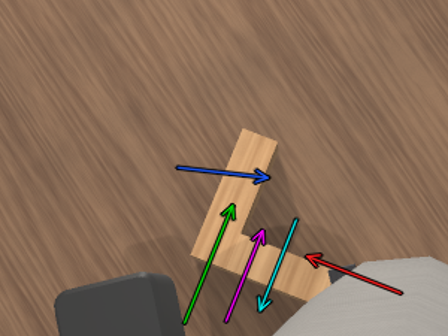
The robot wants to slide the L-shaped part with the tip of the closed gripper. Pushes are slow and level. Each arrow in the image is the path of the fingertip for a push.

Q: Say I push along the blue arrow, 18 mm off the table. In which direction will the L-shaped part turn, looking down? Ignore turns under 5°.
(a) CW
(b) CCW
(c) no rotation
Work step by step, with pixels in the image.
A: The push goes from (177, 167) to (267, 177).
In the image, it goes mostly right.
The center of mass is at (261, 236).
The push's line passes above the center of mass.
Pushing right, above the center of mass, turns it clockwise.
Answer: a
